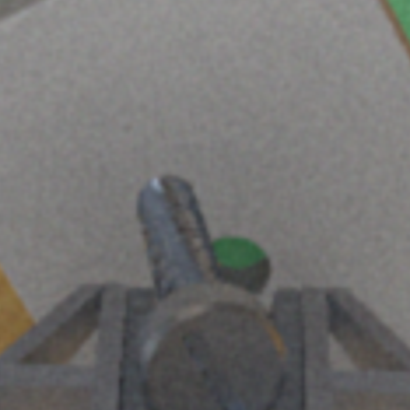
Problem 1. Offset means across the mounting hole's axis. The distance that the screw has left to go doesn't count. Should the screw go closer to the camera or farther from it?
Farther
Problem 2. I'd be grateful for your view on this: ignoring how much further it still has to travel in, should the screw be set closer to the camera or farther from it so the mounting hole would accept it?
farther
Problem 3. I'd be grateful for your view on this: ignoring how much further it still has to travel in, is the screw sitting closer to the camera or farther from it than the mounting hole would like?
closer
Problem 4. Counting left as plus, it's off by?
7.4 mm
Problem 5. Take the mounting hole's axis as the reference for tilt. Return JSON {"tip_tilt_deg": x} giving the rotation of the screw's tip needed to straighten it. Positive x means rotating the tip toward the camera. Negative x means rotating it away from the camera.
{"tip_tilt_deg": 7.0}
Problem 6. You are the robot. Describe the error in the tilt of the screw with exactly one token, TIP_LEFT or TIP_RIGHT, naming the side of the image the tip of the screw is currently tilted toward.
TIP_LEFT
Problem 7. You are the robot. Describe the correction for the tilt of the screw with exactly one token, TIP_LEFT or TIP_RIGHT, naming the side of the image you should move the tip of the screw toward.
TIP_RIGHT
